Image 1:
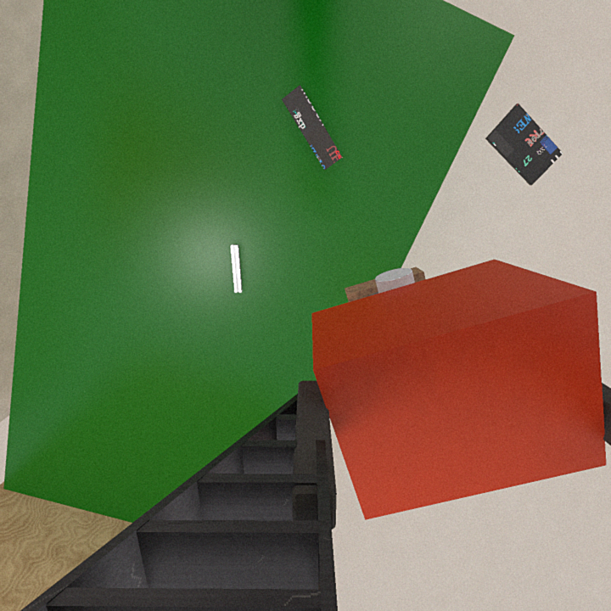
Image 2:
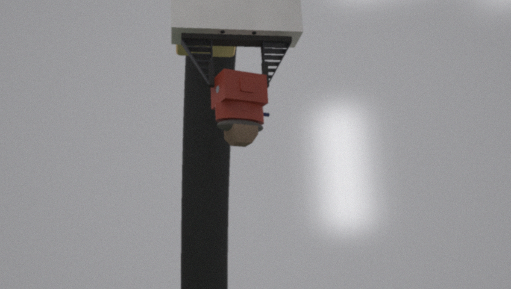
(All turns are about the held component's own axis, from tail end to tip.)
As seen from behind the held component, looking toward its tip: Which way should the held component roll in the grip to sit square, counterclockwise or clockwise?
clockwise
